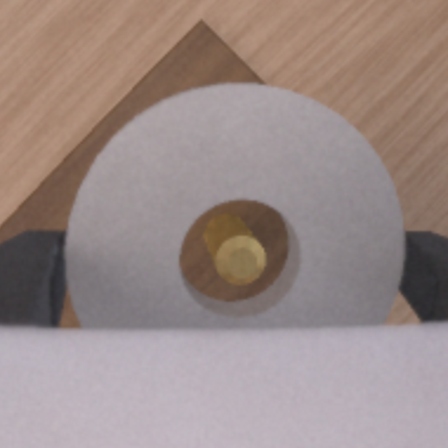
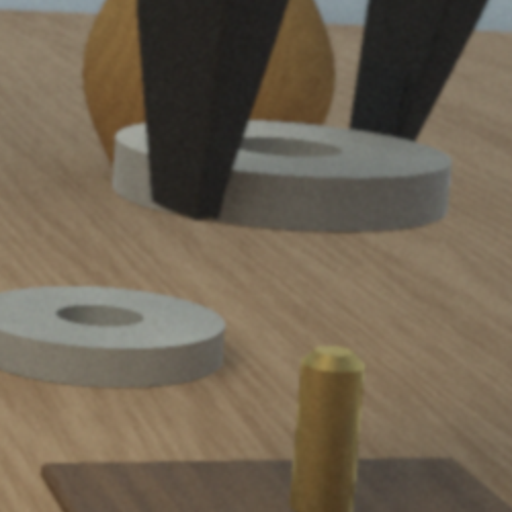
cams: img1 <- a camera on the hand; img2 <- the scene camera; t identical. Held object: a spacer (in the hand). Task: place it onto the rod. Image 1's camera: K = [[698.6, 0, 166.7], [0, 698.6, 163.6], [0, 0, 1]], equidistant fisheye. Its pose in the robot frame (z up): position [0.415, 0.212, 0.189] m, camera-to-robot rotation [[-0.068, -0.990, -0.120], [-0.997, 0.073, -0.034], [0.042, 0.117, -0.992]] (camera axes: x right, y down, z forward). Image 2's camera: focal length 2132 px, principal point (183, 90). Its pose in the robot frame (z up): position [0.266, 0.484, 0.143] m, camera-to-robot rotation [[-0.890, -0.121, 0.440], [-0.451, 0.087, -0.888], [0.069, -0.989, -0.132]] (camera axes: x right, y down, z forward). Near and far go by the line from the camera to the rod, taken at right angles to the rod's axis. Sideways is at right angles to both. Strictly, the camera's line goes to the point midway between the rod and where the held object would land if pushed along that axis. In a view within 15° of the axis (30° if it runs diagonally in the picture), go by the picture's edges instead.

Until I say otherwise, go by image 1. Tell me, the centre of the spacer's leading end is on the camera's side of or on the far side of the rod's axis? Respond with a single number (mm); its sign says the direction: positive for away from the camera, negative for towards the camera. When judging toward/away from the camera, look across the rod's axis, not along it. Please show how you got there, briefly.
Image 1: leading end at (233, 247), rod at (242, 263)
Image 2: leading end at (279, 198), rod at (334, 350)
Let g be the gap along the axis, d the offset away from image 1's camera, and s the offset to the right in image 1
s ≈ 0.0 mm
In image 1 it looks -2.8 mm out along the axis: 0.29 g + 0.96 d = -2.8
In image 2 it looks 21.5 mm out along the axis: 0.97 g + 0.02 d + 0.24 s = 21.5
Solving: g = 22.4 mm, d = -9.7 mm
Answer: -9.7
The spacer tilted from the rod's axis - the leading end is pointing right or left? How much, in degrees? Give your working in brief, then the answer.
Leading end at (233, 247)
10 mm back along its center line: (243, 264)
If it were straight, that would be at (243, 264)
The difference has a component of 0.0 px right
At about 7.25 px/mm, that's 0.0 / 7.25 = 0.0 mm
Its back end leans asin(0.0 / 10) = 0° that way
Answer: 0 deg
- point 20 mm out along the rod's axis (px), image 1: (260, 295)
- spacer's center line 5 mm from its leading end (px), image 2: (282, 165)
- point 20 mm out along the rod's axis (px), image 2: (344, 219)
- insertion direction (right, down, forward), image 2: [-0.07, 0.99, 0.13]
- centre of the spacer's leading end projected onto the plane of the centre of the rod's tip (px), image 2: (268, 346)
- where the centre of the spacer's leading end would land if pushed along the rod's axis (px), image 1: (216, 218)
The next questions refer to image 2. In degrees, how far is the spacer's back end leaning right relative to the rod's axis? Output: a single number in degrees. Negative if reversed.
0
